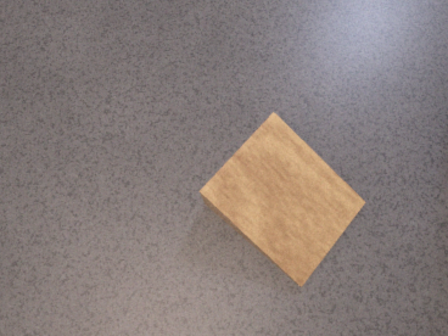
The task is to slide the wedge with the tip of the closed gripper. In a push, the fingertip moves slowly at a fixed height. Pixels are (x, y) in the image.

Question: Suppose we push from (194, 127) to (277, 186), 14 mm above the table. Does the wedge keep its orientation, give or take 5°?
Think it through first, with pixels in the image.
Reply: In the image, it goes mostly right.
The center of mass is at (273, 189). Projected to the push's height, it's at (274, 185).
The push's line passes through the center of mass.
Pushing right, through the center of mass, slides it with almost no turn.
Answer: Yes
